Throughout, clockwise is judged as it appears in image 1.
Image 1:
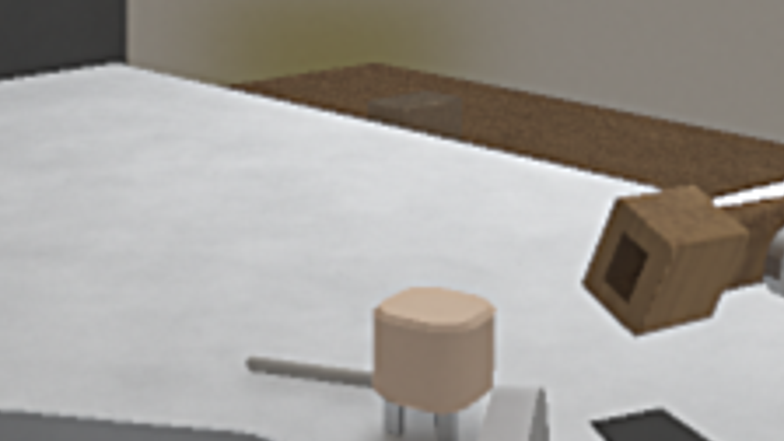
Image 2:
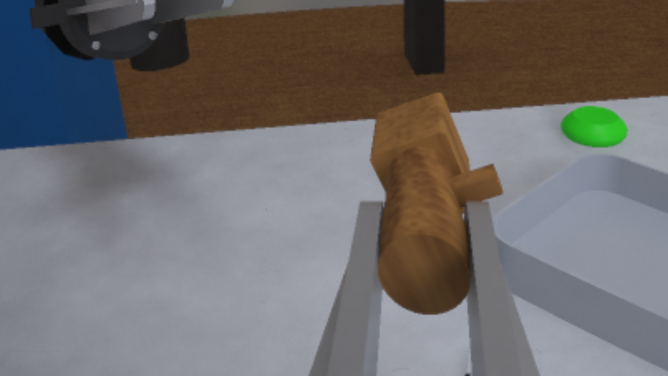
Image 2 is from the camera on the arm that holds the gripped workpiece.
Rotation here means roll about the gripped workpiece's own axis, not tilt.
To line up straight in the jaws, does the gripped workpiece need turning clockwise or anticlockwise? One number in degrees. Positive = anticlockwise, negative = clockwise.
21
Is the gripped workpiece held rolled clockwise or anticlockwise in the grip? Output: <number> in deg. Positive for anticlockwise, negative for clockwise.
-21
